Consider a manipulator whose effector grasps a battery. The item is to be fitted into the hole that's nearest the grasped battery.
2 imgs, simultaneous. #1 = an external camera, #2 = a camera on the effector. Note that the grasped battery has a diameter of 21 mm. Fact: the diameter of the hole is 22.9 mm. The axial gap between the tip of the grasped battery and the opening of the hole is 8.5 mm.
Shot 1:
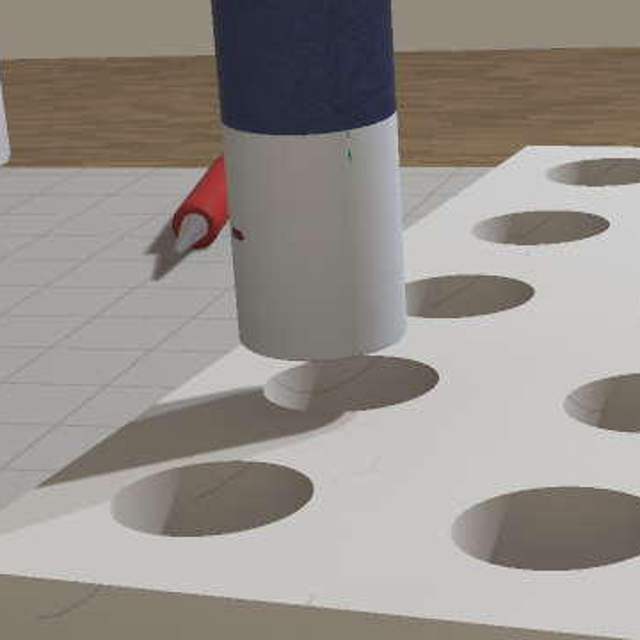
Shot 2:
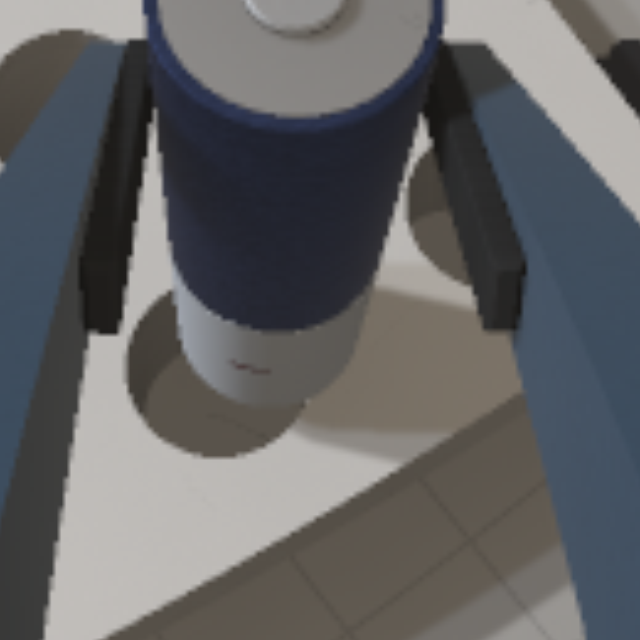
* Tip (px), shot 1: (323, 334)
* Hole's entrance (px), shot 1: (350, 382)
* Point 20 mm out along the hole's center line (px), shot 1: (339, 231)
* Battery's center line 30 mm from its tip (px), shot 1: (307, 96)
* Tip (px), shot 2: (269, 321)
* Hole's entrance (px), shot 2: (219, 365)
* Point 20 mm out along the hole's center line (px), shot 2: (216, 320)
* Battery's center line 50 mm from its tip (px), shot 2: (284, 126)
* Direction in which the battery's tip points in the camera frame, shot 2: [-0.01, 0.50, 0.86]
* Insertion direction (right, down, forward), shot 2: [0.00, 0.47, 0.88]
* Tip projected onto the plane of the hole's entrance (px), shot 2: (268, 340)
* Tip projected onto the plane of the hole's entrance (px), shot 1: (328, 399)

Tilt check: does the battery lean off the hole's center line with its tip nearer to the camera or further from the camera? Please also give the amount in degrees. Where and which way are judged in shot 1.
Further, 2°

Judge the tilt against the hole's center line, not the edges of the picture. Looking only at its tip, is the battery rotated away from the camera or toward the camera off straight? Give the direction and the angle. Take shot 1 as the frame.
Away from the camera, 2°

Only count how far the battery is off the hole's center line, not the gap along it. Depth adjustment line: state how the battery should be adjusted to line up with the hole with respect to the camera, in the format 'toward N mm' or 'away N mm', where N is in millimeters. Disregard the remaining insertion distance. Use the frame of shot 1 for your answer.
away 6 mm

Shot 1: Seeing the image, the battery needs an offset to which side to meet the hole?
The right

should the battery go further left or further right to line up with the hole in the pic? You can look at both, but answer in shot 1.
further right

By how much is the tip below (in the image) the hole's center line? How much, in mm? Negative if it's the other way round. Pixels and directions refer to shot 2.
-3

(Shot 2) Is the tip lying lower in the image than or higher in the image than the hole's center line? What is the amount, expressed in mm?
Higher, 3 mm

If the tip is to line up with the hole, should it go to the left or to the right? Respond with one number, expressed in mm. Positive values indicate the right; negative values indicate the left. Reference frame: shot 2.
-6
